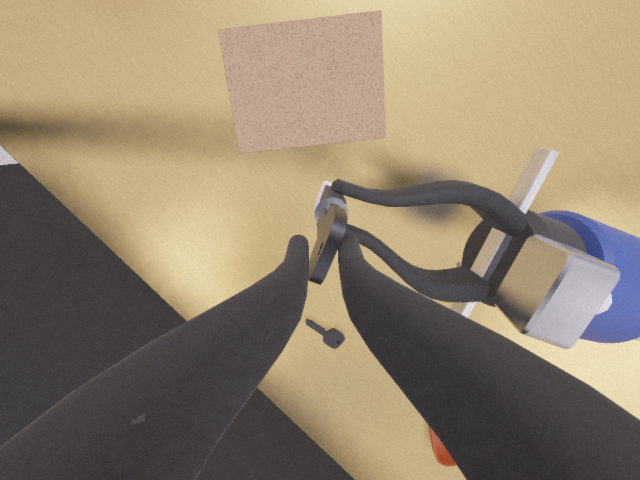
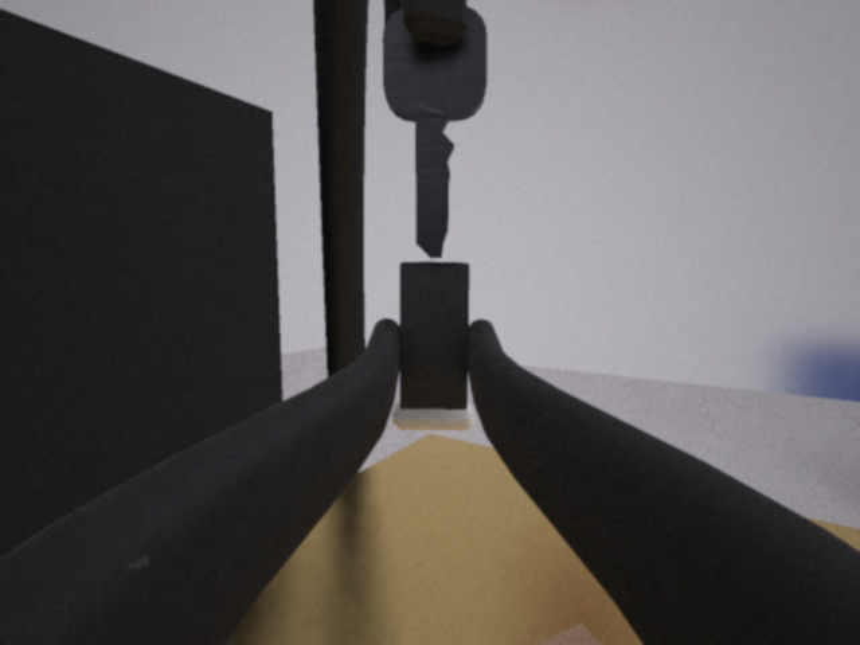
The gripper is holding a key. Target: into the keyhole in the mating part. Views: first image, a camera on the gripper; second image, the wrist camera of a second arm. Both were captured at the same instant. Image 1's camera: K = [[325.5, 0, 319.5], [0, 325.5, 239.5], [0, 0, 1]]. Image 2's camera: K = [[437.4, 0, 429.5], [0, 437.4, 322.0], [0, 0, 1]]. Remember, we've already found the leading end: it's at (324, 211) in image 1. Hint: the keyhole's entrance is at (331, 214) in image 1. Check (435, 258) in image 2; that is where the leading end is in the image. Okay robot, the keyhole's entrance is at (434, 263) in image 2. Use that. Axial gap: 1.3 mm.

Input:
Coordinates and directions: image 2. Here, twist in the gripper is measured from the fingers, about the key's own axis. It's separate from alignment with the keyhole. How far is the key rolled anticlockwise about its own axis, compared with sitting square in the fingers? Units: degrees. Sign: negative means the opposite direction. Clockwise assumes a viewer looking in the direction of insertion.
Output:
-22.3

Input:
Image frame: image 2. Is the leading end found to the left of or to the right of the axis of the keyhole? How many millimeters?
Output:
Right, 0.3 mm

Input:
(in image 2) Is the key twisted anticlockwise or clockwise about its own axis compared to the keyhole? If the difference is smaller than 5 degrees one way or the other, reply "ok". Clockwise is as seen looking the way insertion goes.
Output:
ok

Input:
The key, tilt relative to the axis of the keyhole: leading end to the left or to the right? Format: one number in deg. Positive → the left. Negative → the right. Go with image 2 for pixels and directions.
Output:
-0.8

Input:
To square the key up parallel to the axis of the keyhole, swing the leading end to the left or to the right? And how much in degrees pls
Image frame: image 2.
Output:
Left, 0.8 degrees

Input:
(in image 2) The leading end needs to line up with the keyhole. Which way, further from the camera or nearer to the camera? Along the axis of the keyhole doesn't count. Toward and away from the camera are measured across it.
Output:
Nearer

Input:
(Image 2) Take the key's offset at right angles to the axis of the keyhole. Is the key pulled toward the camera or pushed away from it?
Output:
pushed
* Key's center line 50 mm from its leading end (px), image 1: (327, 254)
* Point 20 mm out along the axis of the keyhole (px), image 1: (334, 227)
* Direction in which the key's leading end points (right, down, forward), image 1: [0.00, -0.32, 0.95]
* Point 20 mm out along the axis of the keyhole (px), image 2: (435, 166)
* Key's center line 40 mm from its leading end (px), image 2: (434, 67)
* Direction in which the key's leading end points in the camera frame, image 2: [0.01, 1.00, 0.09]
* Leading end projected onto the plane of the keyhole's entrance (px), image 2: (435, 263)
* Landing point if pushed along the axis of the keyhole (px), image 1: (324, 210)

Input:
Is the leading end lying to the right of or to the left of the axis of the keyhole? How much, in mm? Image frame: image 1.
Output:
Left, 3.2 mm
